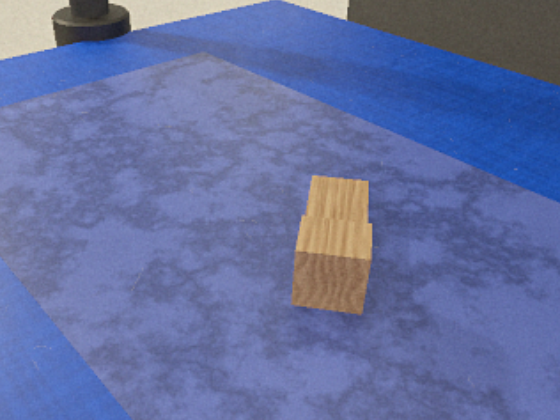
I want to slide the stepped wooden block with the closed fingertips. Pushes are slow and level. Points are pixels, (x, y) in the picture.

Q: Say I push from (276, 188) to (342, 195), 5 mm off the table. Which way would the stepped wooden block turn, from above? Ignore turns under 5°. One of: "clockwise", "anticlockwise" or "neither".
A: clockwise
